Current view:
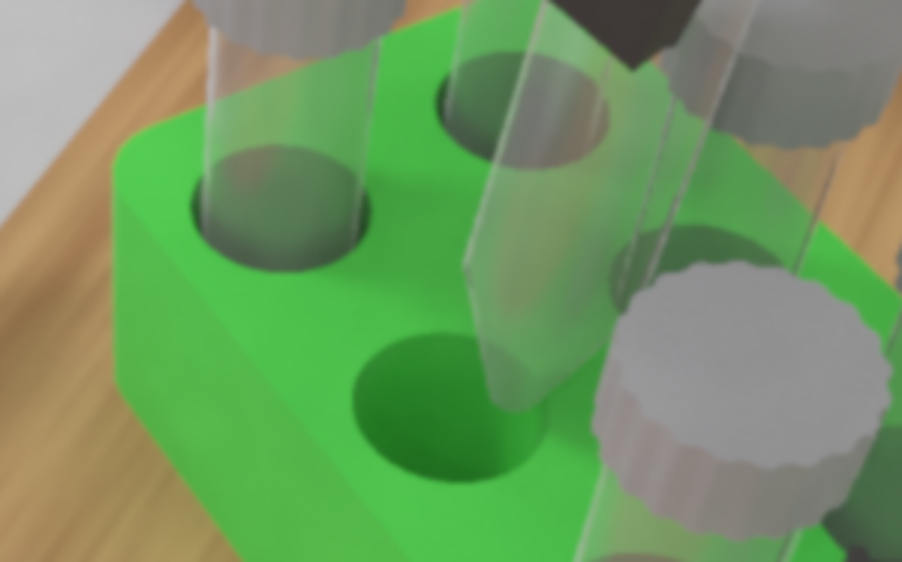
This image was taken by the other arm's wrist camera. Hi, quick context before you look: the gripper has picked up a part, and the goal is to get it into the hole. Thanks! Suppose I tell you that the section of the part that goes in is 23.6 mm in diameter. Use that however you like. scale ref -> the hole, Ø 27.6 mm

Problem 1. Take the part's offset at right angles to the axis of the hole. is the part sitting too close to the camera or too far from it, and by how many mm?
too far from the camera, 3.0 mm
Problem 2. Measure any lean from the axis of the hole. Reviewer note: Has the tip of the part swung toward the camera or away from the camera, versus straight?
The tip has swung 9.1° toward the camera.
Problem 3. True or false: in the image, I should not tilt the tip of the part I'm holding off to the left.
True
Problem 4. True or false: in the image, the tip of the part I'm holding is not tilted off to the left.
False
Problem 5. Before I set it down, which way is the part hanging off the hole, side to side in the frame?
Right
